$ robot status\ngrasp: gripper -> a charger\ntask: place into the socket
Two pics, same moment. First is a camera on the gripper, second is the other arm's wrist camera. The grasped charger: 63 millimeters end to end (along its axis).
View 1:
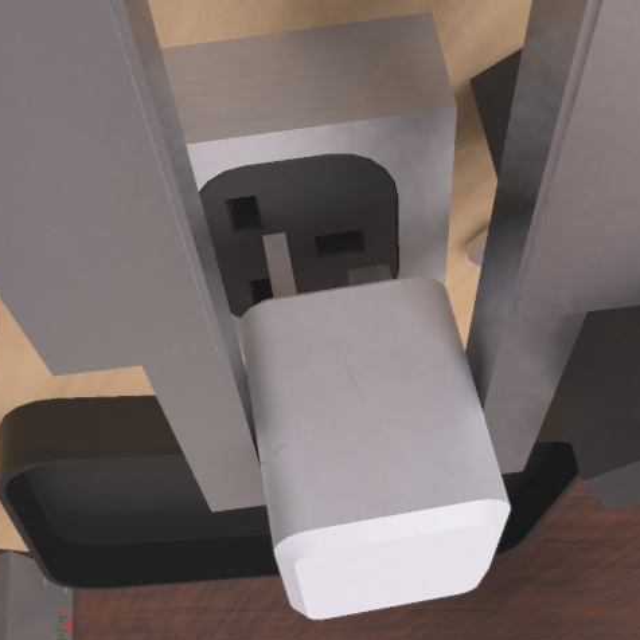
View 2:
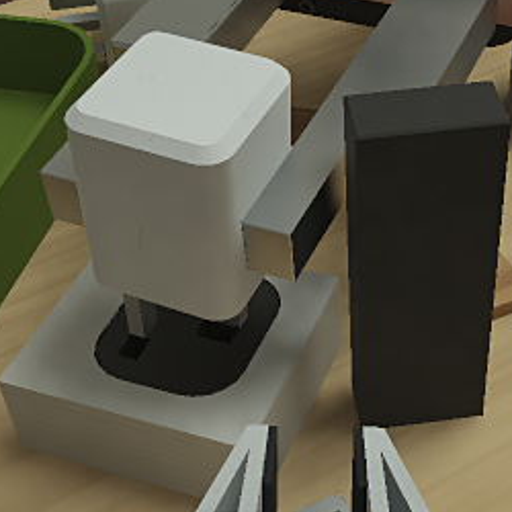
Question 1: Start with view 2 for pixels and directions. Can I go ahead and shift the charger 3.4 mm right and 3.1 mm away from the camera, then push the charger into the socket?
No. That move goes the wrong way. Tilt the charger's rear end 2° left, pivoting on its tip. Twist it 2° counterclockwise, as seen from its rear end. Move the charger 3.4 mm left and 3.1 mm away from the camera. Then slide it straight in.
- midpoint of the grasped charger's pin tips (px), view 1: (330, 278)
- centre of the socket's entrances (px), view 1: (302, 249)
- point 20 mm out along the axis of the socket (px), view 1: (313, 331)
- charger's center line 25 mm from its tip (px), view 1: (353, 383)
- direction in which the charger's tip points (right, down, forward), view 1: [-0.19, -0.90, 0.40]
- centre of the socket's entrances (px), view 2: (189, 324)
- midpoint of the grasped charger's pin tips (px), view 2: (201, 309)
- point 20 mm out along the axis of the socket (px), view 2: (178, 263)
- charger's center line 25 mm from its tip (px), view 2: (193, 230)
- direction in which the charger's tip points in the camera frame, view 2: [-0.02, 0.68, 0.73]
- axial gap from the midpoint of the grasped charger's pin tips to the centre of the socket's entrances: 7.4 mm
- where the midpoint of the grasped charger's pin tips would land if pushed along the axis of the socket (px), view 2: (204, 330)
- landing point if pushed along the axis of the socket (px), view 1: (325, 249)
